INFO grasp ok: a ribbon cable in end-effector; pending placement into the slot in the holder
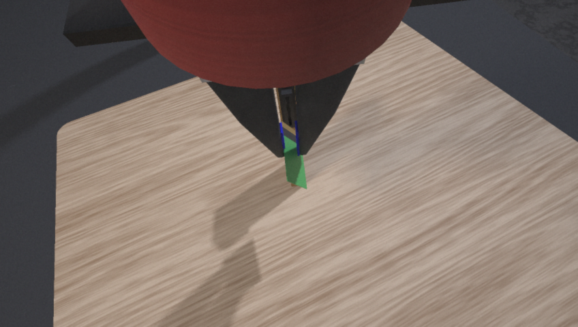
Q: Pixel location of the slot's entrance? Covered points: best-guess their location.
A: (289, 112)
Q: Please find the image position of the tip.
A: (291, 128)
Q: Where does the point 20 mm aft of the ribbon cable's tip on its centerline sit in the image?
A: (294, 154)
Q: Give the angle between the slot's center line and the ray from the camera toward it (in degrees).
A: 44
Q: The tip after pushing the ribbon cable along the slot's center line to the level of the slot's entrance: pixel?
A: (289, 118)
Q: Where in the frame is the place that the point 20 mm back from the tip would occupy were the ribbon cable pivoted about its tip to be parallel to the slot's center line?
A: (293, 150)
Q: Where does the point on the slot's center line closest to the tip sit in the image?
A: (290, 122)
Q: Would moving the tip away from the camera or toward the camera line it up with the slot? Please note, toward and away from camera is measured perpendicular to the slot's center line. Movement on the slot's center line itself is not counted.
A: Toward
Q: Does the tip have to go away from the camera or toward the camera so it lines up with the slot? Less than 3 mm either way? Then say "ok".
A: Toward
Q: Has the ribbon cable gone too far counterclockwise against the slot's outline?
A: Yes
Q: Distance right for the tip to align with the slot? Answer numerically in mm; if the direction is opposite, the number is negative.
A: 0.0
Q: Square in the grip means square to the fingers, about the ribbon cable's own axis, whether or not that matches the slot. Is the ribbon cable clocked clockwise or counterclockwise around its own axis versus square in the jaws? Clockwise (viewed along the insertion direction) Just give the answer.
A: Counterclockwise
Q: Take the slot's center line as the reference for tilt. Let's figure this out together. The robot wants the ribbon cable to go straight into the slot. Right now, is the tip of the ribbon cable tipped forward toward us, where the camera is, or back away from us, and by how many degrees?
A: Forward toward us, 16 degrees.
